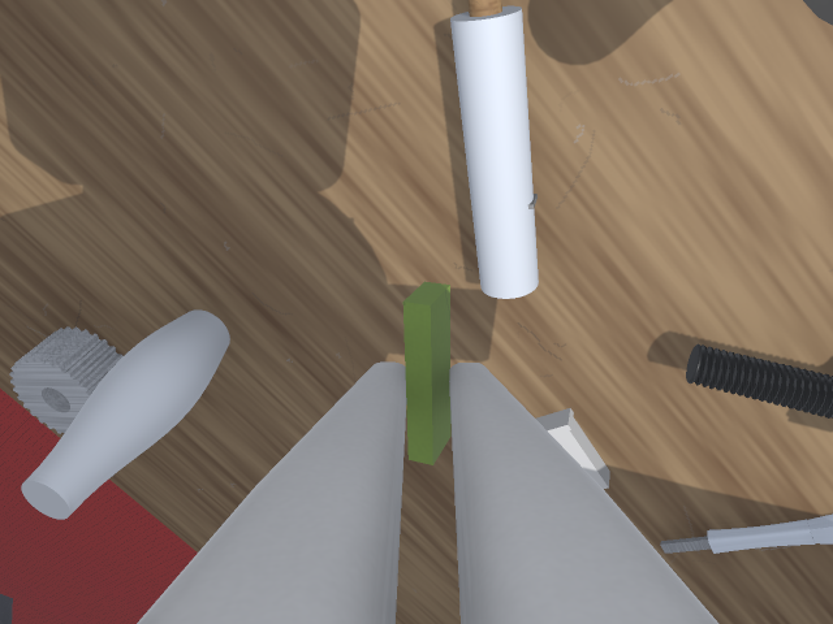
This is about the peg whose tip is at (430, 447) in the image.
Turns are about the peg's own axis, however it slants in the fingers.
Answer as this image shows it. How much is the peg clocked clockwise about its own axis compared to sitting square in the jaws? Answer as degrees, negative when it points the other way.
21.2

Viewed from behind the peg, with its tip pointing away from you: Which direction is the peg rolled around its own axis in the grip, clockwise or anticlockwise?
clockwise

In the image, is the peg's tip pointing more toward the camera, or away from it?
away

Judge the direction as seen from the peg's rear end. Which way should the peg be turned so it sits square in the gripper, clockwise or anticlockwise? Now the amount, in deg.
21.2° anticlockwise
